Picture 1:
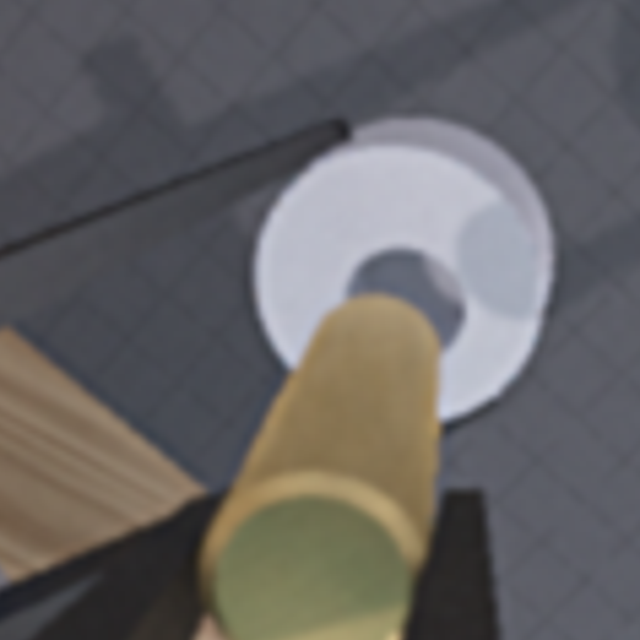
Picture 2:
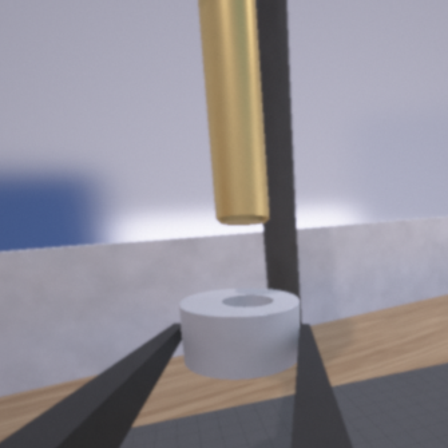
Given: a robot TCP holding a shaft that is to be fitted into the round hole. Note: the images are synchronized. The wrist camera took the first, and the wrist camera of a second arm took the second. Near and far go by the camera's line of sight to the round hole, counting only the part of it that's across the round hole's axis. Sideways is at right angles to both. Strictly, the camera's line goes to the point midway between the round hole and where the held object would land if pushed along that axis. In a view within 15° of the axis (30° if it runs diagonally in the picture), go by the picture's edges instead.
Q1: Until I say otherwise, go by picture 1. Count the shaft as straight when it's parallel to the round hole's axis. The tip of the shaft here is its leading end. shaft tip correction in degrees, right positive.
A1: 2
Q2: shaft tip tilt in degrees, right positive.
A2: -2
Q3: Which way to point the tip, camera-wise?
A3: Toward the camera.
